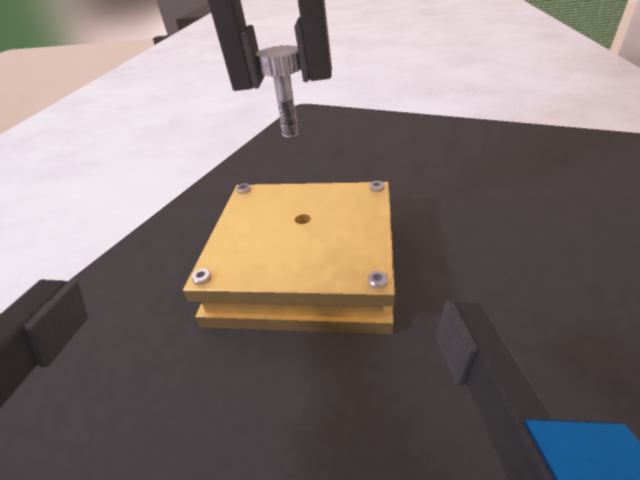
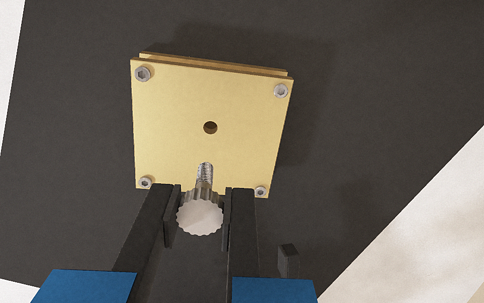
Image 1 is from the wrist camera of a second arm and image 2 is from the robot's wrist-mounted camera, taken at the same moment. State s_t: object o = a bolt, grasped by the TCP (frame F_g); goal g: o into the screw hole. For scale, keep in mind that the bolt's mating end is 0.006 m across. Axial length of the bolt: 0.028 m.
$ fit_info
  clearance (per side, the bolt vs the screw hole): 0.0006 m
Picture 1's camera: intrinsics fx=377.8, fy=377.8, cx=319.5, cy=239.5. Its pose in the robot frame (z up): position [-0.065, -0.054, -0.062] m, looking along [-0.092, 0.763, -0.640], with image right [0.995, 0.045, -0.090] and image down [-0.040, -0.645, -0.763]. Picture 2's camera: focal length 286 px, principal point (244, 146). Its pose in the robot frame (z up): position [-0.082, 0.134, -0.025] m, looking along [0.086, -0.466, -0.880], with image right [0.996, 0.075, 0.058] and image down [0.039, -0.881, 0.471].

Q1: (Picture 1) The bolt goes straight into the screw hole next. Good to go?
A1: Yes. It's lined up and straight, so push it straight in.
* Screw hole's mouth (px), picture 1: (302, 219)
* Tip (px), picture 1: (290, 133)
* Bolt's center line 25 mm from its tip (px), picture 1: (279, 60)
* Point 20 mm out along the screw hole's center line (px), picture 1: (296, 178)
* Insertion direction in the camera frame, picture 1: [0.09, 0.76, 0.64]
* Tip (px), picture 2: (205, 167)
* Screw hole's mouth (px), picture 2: (210, 127)
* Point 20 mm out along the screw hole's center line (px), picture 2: (208, 146)
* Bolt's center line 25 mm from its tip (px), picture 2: (200, 211)
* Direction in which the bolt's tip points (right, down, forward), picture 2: [-0.06, -0.47, 0.88]
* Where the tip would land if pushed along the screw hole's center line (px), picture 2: (210, 126)
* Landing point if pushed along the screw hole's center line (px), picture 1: (302, 218)
